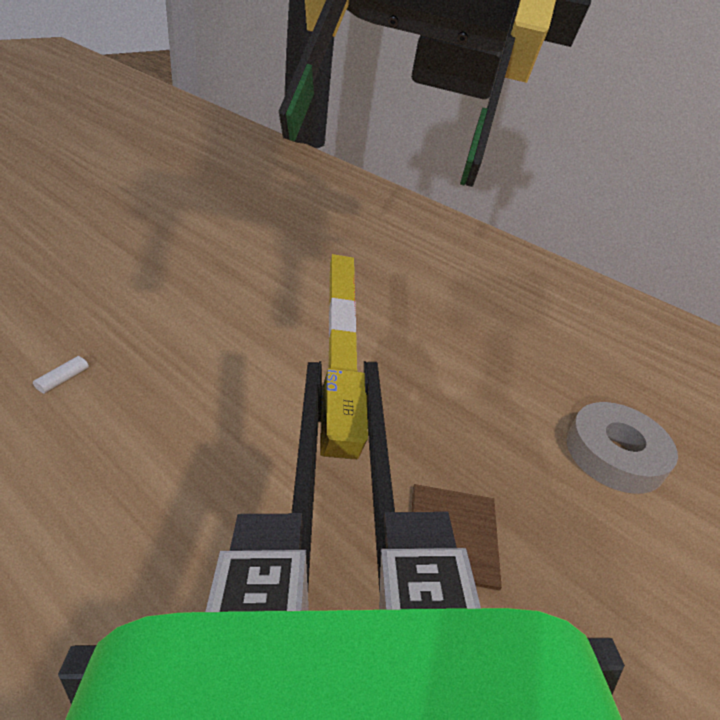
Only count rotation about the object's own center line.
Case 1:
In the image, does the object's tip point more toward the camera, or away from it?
Away
